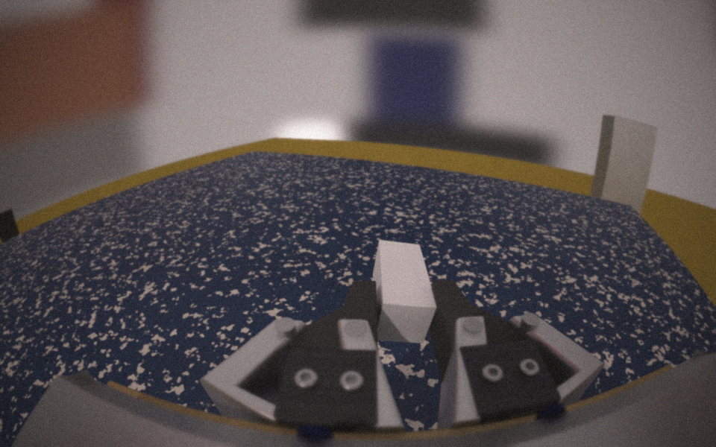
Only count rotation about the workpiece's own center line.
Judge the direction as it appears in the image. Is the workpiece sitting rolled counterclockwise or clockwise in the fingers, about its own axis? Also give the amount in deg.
clockwise, 7°
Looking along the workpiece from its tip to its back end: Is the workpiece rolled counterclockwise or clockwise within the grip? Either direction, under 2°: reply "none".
counterclockwise
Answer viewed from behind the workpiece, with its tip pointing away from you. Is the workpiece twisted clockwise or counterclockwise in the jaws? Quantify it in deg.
clockwise, 7°
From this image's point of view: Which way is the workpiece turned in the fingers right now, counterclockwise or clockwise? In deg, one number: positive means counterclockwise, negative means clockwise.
-7
